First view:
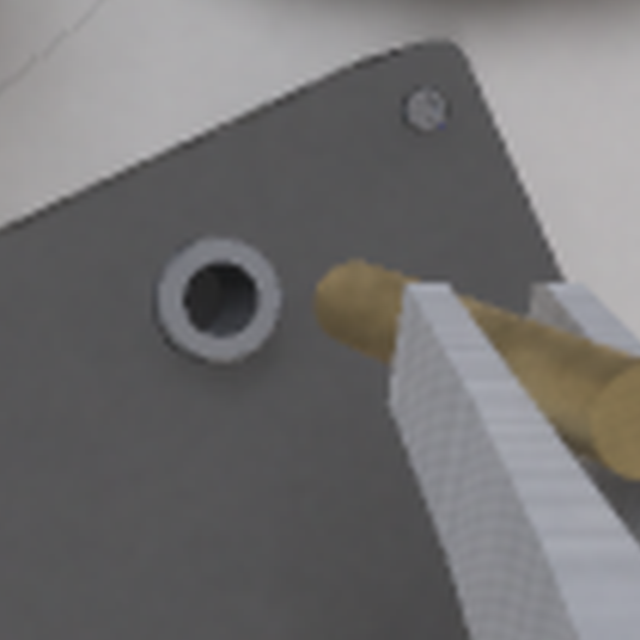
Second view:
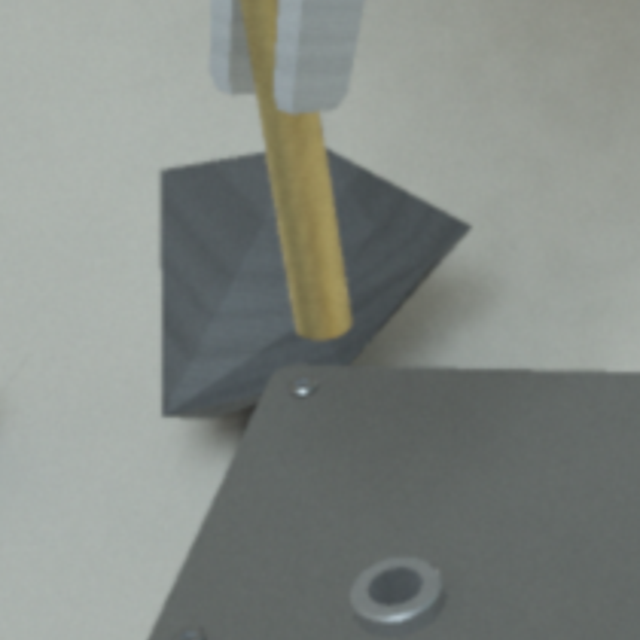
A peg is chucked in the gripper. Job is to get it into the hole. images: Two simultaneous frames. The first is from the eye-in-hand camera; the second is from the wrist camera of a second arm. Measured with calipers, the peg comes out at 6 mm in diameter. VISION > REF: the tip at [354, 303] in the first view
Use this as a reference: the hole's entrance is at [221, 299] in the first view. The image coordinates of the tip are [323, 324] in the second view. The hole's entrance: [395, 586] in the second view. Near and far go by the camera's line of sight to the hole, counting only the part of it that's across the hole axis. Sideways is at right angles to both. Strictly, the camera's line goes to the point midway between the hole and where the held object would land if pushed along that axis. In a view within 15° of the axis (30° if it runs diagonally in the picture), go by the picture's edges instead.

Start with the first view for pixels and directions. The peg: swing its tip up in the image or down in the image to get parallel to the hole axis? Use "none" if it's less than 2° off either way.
down
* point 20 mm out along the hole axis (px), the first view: [275, 303]
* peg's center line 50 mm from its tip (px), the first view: [604, 404]
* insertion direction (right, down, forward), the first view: [0.00, -0.05, 1.00]
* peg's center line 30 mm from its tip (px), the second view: [284, 79]
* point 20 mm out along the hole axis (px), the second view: [365, 465]
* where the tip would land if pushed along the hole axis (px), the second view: [388, 585]
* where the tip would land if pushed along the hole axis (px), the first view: [229, 296]
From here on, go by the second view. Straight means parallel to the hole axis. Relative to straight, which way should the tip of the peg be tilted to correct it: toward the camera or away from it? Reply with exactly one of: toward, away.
away
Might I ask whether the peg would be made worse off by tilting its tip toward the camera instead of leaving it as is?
Yes
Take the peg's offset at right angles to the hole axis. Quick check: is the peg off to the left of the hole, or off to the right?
It's off to the left.
